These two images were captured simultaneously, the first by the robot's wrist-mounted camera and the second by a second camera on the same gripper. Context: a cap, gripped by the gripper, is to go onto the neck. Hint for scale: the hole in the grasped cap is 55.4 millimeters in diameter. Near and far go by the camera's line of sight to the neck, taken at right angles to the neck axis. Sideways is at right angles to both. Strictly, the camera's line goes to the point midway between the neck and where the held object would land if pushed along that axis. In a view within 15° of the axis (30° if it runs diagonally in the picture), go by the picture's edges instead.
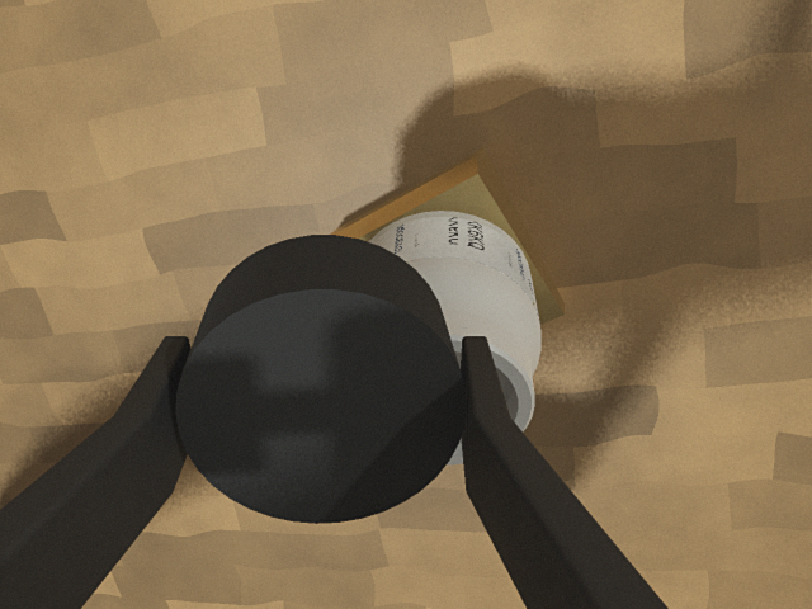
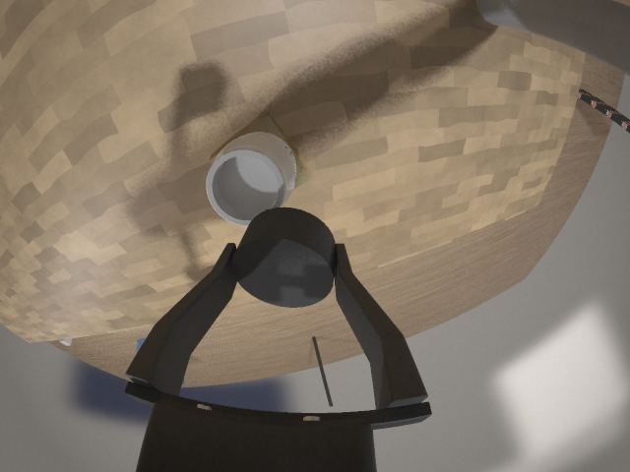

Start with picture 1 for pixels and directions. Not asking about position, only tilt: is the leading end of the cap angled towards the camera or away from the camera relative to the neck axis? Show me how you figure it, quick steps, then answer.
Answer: Leading end at (326, 348)
20 mm back along its center line: (325, 396)
If it were straight, that would be at (313, 409)
The difference has a component of 12.0 px towards the camera
At about 3.21 px/mm, that's 12.0 / 3.21 = 3.7 mm
Its tail end leans asin(3.7 / 20) = 11° that way, so its leading end points away from the camera
Answer: Away
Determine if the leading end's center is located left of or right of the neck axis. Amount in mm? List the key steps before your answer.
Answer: Leading end at (326, 348), neck at (441, 407)
Gap along the axis ≈ 13.9 mm
Pushed straight on, it lands at (333, 312)
Its miss has a component of 114.9 px left
Scale that way ≈ 3.65 px/mm
Offset = 114.9 / 3.65 = 31.5 mm
Answer: 31.5 mm left
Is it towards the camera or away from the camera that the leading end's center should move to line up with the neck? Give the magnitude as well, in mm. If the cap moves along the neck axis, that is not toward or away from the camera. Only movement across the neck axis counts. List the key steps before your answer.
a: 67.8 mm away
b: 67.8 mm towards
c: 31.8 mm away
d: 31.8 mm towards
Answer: Picture 1: leading end at (326, 348), neck at (441, 407)
Picture 2: leading end at (289, 245), neck at (244, 189)
Let g be the gap along the axis, d the offset away from picture 1's camera, and s the offset to the right in picture 1
s ≈ -31.5 mm
In picture 1 it looks -14.0 mm out along the axis: 0.73 g + 0.68 d + 0.08 s = -14.0
In picture 2 it looks 12.8 mm out along the axis: 0.38 g - 0.76 d + 0.53 s = 12.8
Solving: g = 13.9 mm, d = -31.8 mm
Answer: c
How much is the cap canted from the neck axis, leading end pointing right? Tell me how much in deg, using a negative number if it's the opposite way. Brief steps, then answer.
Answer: Leading end at (326, 348)
20 mm back along its center line: (325, 396)
If it were straight, that would be at (313, 409)
The difference has a component of 11.4 px right
At about 4.63 px/mm, that's 11.4 / 4.63 = 2.5 mm
Its tail end leans asin(2.5 / 20) = 7° that way, so its leading end points left
Answer: -7
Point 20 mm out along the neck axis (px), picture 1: (440, 463)
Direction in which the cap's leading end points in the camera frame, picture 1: [-0.10, -0.47, 0.87]
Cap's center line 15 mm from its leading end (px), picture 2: (285, 262)
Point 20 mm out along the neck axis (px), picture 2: (236, 200)
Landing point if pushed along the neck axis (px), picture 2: (290, 235)
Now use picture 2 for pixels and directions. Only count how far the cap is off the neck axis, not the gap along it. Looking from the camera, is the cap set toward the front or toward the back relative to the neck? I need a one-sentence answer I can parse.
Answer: It is set toward the back.
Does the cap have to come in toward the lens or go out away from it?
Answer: in
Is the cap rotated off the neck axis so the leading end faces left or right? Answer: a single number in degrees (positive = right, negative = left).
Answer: 4
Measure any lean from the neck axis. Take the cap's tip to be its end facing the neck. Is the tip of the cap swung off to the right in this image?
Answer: Yes.
